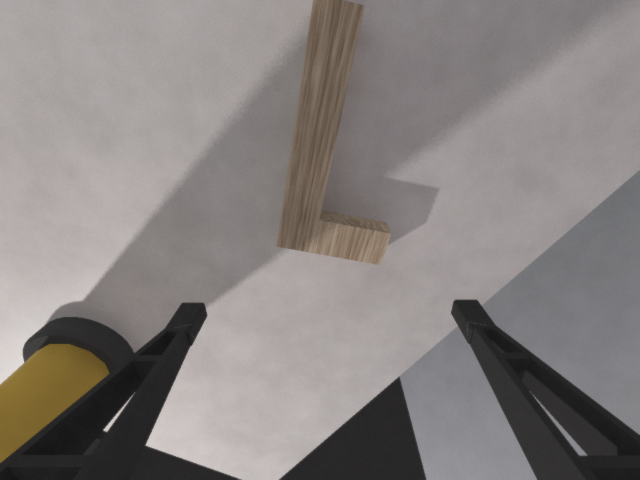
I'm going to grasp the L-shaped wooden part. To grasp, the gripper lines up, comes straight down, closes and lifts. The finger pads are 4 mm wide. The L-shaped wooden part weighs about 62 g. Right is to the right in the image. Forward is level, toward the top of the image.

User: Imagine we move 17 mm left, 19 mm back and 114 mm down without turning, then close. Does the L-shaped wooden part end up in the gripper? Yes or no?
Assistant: No
